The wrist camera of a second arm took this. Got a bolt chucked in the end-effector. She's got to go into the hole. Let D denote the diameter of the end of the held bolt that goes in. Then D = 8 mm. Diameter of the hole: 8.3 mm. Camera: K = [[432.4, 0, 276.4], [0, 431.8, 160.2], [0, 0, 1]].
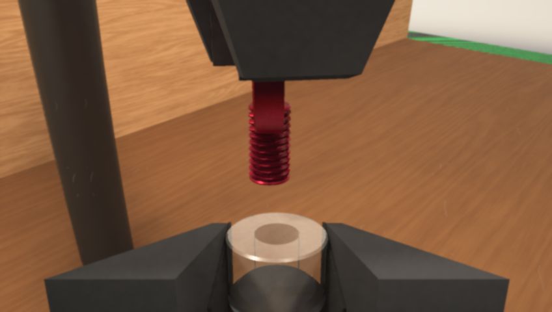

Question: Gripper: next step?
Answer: Shift the bolt 1.4 mm right and 6.6 mm to the near side. Then slide it straight in.
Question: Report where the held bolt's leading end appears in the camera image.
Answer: (269, 178)
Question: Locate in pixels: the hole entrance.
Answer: (276, 233)
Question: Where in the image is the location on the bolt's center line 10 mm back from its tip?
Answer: (269, 127)
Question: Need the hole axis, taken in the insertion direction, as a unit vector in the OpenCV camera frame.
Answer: [0.00, 0.95, 0.31]
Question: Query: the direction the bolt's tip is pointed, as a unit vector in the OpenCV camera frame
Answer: [-0.01, 0.94, 0.34]
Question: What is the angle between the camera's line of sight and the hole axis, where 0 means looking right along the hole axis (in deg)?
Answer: 62.3 deg
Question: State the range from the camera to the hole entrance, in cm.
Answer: 8.0 cm
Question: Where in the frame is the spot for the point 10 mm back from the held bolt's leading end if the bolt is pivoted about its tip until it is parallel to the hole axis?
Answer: (269, 127)
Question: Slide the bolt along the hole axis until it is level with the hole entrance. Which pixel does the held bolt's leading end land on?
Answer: (269, 217)
